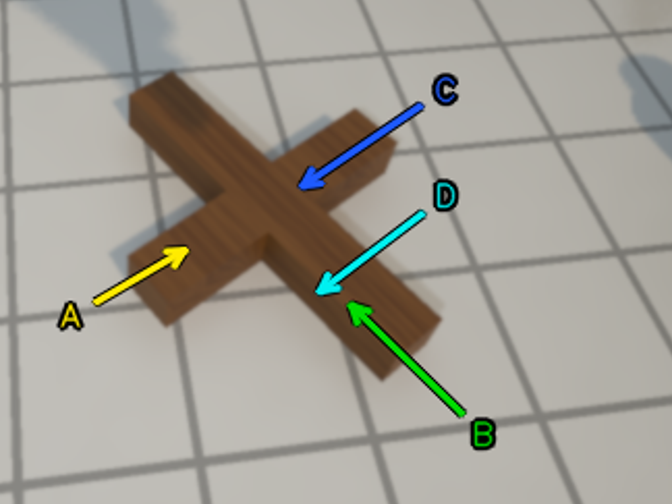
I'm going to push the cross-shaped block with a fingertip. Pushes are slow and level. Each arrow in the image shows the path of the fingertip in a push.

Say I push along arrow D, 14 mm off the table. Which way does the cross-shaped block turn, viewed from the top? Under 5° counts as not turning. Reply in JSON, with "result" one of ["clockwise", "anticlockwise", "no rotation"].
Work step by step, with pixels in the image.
The push goes from (422, 213) to (319, 291).
In the image, it goes mostly left.
The center of mass is at (266, 210). Projected to the push's height, it's at (268, 205).
The push's line passes below the center of mass.
Pushing left, below the center of mass, turns it clockwise.
Answer: {"result": "clockwise"}
